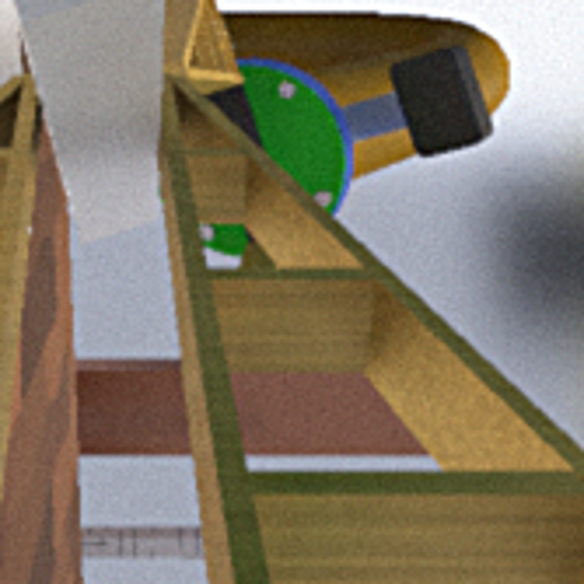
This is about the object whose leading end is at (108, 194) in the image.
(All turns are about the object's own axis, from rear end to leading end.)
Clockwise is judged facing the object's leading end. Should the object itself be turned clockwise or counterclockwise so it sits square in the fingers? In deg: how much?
17 deg counterclockwise
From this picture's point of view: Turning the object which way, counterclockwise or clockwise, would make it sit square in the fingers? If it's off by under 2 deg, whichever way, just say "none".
clockwise
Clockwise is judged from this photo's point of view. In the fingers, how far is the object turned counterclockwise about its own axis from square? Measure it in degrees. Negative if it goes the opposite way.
+17
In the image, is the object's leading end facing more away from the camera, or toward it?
away
